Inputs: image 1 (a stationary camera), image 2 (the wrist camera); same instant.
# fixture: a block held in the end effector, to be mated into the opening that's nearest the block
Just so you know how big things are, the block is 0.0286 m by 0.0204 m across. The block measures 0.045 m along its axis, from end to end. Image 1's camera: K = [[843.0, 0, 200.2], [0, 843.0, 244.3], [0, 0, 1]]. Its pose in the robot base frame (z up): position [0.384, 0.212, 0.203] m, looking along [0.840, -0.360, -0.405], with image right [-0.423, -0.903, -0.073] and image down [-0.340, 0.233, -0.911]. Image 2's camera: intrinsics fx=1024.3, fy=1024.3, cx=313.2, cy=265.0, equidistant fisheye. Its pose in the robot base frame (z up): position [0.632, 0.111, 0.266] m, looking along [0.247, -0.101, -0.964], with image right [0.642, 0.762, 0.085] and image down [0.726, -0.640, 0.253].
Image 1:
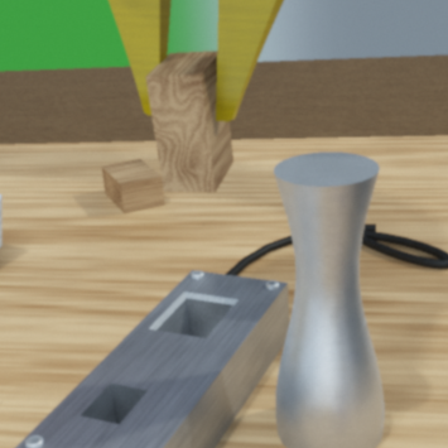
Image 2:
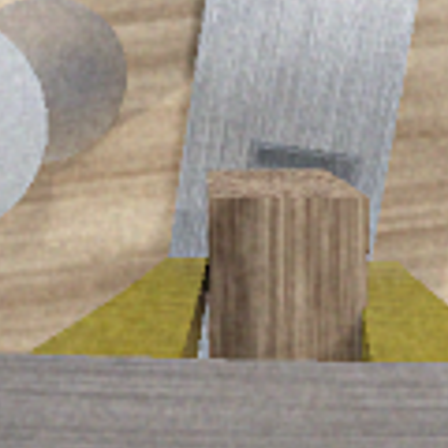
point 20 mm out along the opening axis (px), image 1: (191, 272)
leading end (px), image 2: (265, 252)
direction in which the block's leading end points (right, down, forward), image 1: [0.12, 0.88, 0.47]

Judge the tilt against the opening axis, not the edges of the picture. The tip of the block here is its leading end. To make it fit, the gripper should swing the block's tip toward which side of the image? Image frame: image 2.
Right

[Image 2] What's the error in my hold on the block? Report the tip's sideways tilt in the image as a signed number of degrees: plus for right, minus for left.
-2°
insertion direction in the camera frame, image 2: [-0.09, -0.25, 0.96]
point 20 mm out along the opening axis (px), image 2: (302, 239)
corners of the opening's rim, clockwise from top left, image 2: (257, 148), (354, 163), (332, 289), (238, 276)
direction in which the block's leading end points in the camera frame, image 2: [-0.11, -0.17, 0.98]
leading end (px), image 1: (199, 176)

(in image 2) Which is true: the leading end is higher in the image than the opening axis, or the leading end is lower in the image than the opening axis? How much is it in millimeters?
8.9 mm higher

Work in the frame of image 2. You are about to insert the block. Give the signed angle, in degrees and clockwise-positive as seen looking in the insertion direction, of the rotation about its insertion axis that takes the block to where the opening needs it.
+8°
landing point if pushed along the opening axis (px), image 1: (211, 325)

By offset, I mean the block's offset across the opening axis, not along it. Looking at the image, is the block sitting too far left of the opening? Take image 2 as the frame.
Yes

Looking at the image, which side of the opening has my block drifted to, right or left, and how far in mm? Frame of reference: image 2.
Left, 9.7 mm

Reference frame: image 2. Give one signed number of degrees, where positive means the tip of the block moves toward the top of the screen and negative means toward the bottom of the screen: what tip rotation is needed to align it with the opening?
5
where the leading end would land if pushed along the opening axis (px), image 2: (254, 184)
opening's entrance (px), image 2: (296, 220)
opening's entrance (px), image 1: (194, 313)
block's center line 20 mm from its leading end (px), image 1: (193, 127)

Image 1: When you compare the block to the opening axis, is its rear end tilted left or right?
left
